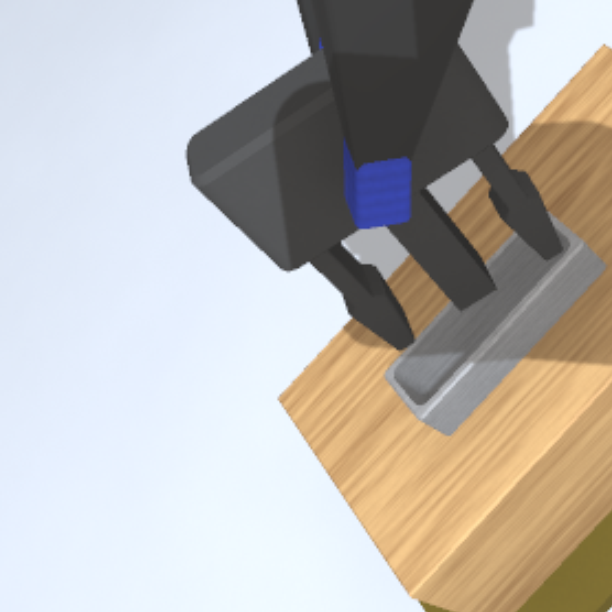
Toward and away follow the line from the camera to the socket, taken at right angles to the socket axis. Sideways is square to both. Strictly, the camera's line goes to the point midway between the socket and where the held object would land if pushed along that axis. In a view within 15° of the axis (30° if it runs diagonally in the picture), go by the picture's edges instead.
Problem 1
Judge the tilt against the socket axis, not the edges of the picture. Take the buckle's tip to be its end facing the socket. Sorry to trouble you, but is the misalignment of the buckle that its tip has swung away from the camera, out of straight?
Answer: No
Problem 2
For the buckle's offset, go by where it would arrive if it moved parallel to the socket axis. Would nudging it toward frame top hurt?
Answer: Yes
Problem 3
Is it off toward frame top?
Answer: Yes
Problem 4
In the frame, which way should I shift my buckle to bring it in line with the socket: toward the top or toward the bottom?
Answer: bottom
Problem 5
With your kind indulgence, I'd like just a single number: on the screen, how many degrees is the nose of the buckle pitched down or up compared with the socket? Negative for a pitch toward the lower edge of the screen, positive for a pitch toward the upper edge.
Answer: -7.5°
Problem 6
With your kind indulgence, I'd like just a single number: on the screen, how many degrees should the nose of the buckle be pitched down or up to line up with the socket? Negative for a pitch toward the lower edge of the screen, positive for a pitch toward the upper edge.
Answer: +7.5°
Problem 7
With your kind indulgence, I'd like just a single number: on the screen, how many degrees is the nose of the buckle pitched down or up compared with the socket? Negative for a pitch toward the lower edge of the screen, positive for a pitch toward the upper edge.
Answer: -7.5°
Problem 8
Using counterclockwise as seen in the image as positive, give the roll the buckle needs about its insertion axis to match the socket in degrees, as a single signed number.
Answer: 14.6
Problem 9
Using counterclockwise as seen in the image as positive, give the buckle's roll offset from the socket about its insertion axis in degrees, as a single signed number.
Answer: -14.6
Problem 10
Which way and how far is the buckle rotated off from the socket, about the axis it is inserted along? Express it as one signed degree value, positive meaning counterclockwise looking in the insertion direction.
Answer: -14.6°
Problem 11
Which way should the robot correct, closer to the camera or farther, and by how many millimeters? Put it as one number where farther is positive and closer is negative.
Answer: -2.2 mm
